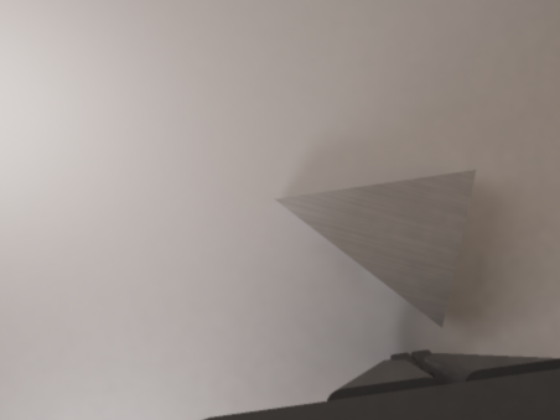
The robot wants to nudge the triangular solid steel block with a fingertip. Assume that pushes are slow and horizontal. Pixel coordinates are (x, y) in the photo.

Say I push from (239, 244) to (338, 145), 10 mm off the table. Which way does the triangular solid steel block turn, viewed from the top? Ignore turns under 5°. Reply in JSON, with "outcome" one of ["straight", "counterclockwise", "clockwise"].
{"outcome": "clockwise"}
